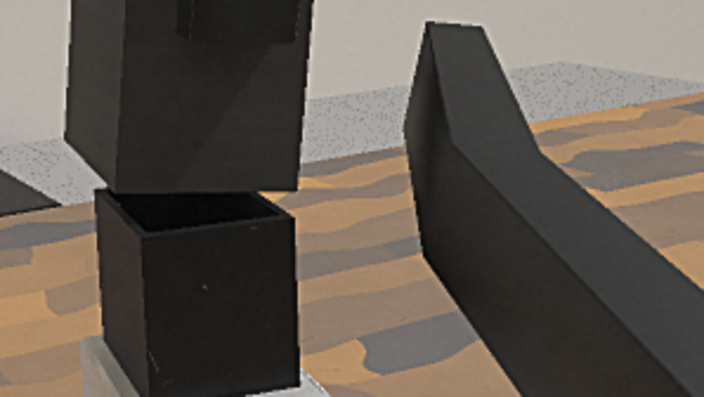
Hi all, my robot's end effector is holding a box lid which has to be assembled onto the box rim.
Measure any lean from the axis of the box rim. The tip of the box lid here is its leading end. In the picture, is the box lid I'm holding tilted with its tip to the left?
Yes
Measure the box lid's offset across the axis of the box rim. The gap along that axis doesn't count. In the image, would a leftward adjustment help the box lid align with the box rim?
No
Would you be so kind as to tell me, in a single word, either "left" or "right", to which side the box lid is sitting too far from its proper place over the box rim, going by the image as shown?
left
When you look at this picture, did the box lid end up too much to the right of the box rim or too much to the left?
left
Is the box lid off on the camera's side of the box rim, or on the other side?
the other side
